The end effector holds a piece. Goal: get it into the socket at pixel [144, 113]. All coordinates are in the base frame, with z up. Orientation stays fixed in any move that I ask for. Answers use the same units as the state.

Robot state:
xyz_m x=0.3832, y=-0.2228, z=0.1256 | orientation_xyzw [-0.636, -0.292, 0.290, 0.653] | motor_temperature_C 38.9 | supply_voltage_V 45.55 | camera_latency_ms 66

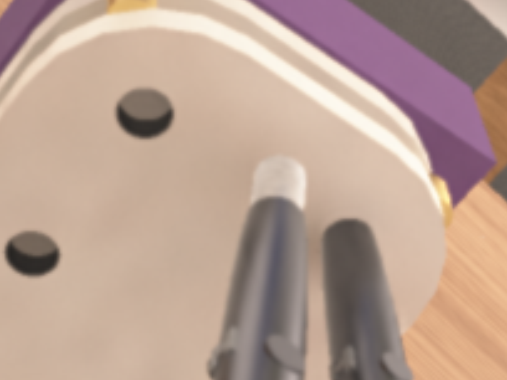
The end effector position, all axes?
x=0.3832, y=-0.2228, z=0.1256
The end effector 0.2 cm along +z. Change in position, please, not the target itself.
x=0.0000, y=0.0000, z=0.0020
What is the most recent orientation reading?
[-0.636, -0.292, 0.290, 0.653]
